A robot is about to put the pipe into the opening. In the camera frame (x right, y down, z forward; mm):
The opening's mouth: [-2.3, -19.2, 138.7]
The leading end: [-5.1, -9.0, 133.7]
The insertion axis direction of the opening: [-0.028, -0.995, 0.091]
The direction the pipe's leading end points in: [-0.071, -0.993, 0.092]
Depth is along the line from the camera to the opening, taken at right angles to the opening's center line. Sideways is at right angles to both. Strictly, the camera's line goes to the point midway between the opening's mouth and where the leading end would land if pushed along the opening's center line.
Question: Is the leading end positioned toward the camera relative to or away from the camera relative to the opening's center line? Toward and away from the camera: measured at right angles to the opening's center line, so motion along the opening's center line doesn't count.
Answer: toward
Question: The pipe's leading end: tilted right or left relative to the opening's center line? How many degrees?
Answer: left, 2°
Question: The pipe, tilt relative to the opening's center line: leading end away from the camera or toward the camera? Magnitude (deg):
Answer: 0°
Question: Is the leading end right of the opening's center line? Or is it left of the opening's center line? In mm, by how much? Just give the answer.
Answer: left, 3.2 mm
